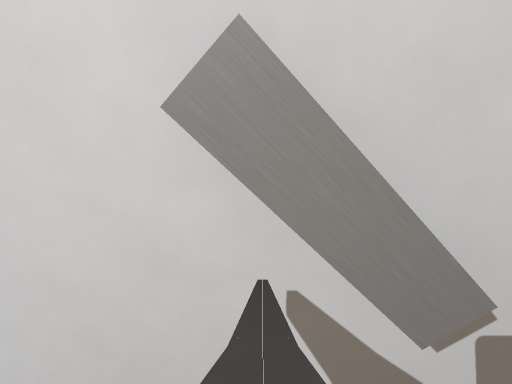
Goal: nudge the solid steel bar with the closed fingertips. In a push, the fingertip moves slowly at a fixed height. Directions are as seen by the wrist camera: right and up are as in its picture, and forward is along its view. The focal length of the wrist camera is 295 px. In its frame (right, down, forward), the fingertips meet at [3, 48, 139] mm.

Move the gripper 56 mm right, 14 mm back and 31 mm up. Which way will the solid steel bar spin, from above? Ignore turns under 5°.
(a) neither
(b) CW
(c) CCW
c
